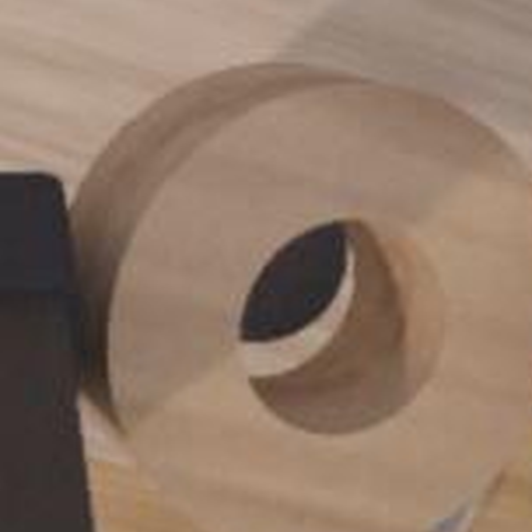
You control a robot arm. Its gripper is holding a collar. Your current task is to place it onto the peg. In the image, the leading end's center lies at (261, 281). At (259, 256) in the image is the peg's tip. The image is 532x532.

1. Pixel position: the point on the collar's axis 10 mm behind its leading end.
(313, 311)
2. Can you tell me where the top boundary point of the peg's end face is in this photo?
(262, 168)
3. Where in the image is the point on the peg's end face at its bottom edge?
(255, 343)
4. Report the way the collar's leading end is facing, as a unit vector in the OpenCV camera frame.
[-0.21, -0.19, 0.96]
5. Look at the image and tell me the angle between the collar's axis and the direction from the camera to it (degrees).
26
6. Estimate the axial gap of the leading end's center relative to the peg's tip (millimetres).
9
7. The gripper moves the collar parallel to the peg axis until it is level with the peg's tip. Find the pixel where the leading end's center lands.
(242, 257)
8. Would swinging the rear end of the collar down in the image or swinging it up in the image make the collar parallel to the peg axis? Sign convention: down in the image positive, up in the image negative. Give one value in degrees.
0
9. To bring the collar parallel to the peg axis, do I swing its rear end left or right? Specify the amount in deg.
12 deg left
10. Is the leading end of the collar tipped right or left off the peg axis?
left
